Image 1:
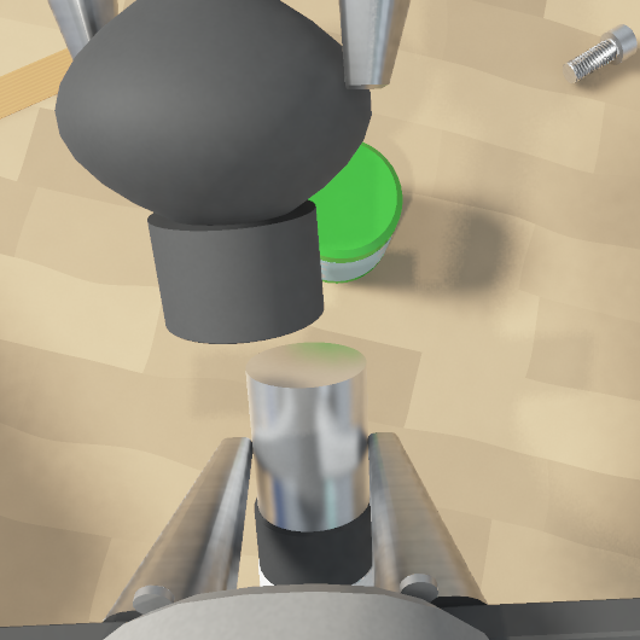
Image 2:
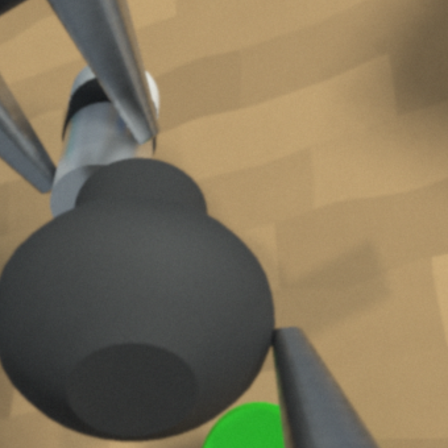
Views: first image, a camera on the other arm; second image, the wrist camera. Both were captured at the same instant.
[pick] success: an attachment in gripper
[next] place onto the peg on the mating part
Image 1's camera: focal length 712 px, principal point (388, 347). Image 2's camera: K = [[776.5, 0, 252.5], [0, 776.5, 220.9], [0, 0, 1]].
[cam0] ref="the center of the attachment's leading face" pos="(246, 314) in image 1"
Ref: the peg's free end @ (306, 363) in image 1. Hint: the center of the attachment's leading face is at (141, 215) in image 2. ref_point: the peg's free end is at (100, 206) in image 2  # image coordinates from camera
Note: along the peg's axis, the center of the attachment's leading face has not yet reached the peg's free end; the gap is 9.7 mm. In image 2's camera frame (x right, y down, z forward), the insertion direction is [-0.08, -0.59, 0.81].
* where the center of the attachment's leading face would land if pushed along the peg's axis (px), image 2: (143, 190)
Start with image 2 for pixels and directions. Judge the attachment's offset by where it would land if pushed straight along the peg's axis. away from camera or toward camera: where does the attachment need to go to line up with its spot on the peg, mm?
away from camera, 5.6 mm
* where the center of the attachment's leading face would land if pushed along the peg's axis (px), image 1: (250, 362)
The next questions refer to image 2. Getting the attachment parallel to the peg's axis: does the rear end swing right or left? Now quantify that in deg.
0°
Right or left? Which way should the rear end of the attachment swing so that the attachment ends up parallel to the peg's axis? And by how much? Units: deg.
0°
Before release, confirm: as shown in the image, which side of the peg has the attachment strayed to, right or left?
Right
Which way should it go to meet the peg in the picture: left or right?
Left
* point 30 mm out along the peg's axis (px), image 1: (297, 207)
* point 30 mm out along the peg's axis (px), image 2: (88, 290)
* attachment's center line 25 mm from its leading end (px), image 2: (138, 284)
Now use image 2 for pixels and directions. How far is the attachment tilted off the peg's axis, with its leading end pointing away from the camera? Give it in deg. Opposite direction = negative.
3
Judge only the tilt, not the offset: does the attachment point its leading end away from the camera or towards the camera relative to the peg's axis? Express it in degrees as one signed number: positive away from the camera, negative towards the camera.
3
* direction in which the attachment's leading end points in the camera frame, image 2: [-0.09, -0.55, 0.83]
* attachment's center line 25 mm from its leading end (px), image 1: (229, 181)
